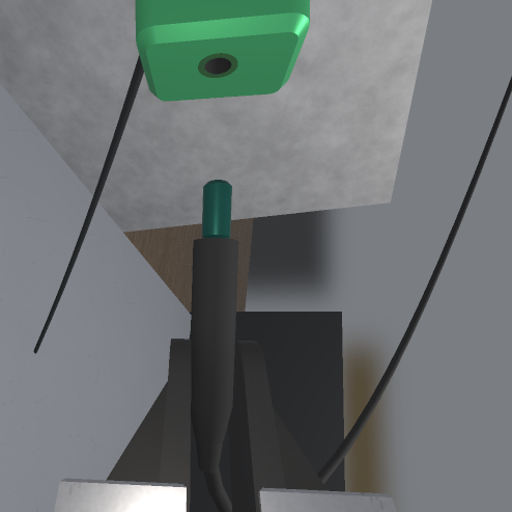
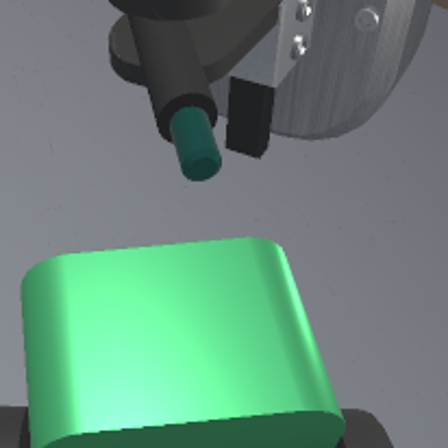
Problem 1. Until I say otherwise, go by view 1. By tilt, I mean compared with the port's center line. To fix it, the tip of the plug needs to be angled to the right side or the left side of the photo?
It needs to be angled to the left side.

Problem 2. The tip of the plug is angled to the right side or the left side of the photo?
It is angled to the right side.

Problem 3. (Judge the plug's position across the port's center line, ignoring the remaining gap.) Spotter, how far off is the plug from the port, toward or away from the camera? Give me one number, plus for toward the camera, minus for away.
+9.7 mm
